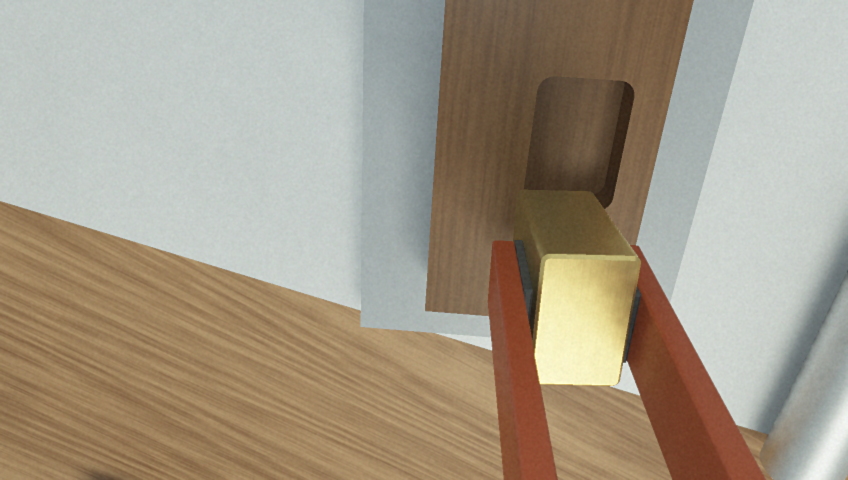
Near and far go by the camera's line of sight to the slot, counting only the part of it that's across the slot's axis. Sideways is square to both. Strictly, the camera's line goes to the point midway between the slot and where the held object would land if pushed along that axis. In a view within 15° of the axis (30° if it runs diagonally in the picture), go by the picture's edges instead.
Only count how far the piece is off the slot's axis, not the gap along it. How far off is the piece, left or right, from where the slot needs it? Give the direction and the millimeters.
13.5 mm left
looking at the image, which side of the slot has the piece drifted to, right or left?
left
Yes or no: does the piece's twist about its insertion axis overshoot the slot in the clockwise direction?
No
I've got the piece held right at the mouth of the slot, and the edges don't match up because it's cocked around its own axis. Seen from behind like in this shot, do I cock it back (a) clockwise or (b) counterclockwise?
a
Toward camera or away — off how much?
17.0 mm away from the camera.
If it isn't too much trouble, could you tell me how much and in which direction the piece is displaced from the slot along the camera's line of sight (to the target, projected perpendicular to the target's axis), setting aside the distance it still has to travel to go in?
17.0 mm away from the camera
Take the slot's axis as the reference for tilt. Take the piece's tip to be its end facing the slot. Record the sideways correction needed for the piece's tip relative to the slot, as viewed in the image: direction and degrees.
Right, 4°
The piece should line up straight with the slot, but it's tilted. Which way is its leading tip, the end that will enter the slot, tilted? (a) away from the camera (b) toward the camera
a
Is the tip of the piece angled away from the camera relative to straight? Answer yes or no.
yes
